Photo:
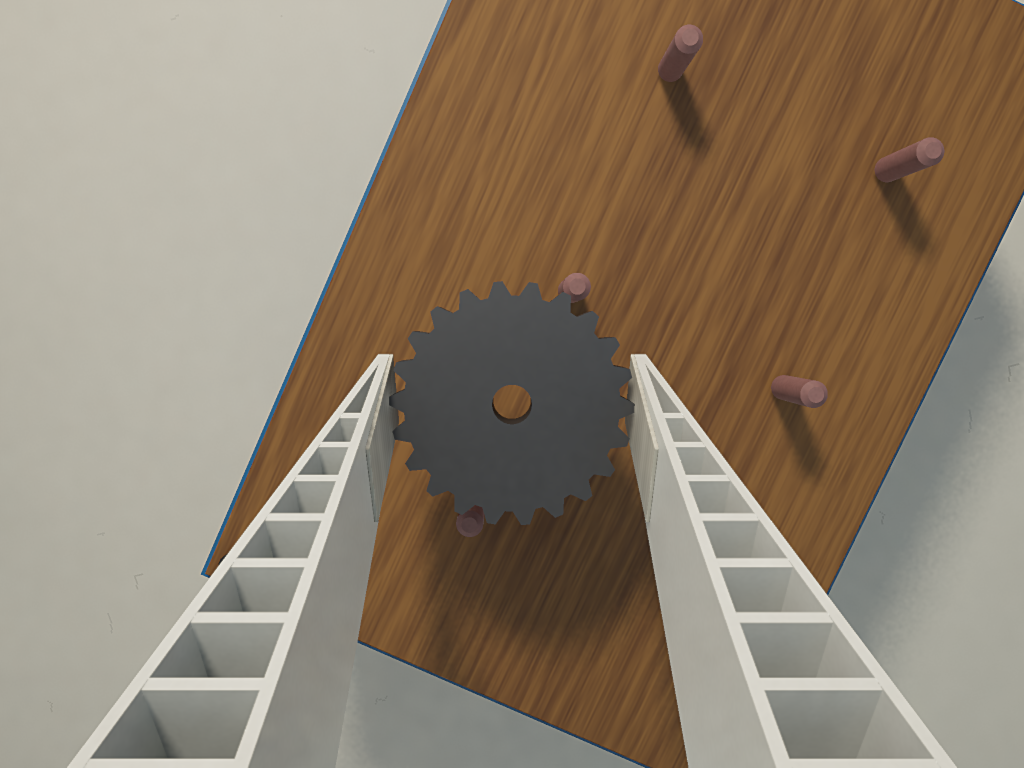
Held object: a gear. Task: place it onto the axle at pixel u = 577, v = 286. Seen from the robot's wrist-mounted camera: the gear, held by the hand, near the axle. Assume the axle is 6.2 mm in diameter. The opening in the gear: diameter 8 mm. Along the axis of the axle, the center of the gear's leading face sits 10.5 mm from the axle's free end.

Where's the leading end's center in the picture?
[511, 400]
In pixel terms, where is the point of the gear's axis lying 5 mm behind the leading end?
[511, 402]
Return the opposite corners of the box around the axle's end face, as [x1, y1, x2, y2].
[569, 278, 585, 294]
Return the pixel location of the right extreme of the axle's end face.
[585, 286]
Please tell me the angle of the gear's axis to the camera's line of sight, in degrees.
5.4
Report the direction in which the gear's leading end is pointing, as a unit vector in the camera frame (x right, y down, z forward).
[0.00, -0.07, 1.00]
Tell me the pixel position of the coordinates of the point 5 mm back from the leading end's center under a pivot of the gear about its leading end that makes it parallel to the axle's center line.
[511, 402]
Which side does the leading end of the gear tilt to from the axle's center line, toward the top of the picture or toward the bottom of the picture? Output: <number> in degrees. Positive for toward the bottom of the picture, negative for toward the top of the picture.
0.0
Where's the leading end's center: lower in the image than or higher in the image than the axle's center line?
lower
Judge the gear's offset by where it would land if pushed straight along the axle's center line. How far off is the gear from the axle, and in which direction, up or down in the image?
24 mm down
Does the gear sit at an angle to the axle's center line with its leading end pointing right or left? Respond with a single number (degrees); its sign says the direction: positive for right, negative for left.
0.0
